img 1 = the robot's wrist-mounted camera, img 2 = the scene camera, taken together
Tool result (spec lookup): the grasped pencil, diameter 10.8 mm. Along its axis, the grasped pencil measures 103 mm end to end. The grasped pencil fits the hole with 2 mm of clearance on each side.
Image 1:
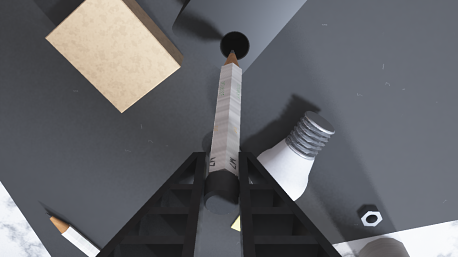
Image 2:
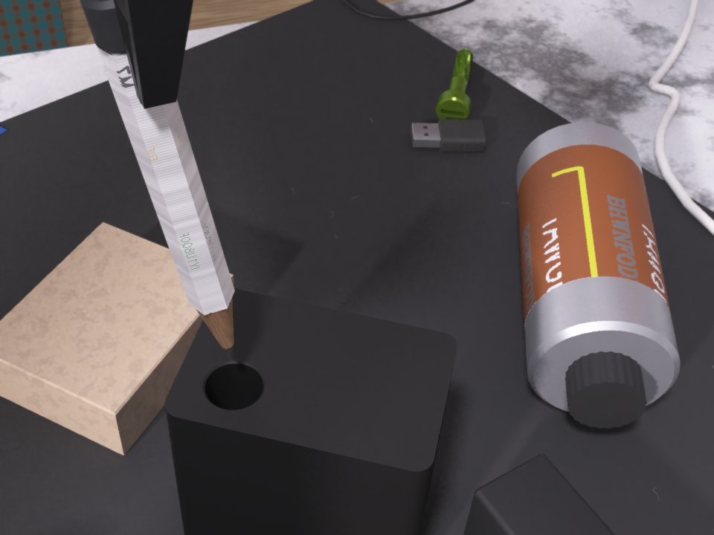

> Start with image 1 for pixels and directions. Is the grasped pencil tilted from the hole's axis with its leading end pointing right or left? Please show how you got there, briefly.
Leading end at (232, 50)
50 mm back along its center line: (228, 105)
If it were straight, that would be at (233, 88)
The difference has a component of 6.1 px left
At about 2.49 px/mm, that's 6.1 / 2.49 = 2.4 mm
Its back end leans asin(2.4 / 50) = 3° that way, so its leading end points right
So: Right

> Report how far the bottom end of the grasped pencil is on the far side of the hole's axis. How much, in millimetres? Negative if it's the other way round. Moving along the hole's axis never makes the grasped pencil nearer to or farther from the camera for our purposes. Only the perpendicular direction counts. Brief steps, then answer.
Image 1: leading end at (232, 50), hole at (234, 46)
Image 2: leading end at (232, 357), hole at (234, 384)
Let g be the gap along the axis, d the offset away from image 1's camera, and s the offset to the right in image 1
s ≈ -1.2 mm
In image 1 it looks 2.3 mm out along the axis: 0.28 g + 0.96 d + 0.01 s = 2.3
In image 2 it looks 6.7 mm out along the axis: 0.61 g - 0.27 d - 0.74 s = 6.7
Solving: g = 9.4 mm, d = -0.3 mm
So: -0.3

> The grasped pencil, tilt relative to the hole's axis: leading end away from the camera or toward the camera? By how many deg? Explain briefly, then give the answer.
If it were straight, the grasped pencil would be seen about 17° from end-on
It's seen about 26° from end-on
Its back end leans 26 - 17 = 9° away from the camera, so its leading end points toward the camera
So: Toward, 9°
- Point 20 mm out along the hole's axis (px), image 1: (235, 58)
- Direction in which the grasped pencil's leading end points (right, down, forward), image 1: [0.04, -0.60, 0.80]
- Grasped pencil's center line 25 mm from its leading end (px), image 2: (210, 291)
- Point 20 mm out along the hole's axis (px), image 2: (230, 333)
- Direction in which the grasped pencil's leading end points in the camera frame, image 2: [0.11, 0.68, 0.73]
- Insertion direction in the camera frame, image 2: [-0.05, 0.70, 0.71]
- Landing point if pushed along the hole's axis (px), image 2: (233, 381)
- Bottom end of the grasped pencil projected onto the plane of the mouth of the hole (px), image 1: (232, 45)

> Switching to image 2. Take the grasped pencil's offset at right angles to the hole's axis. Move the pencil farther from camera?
No
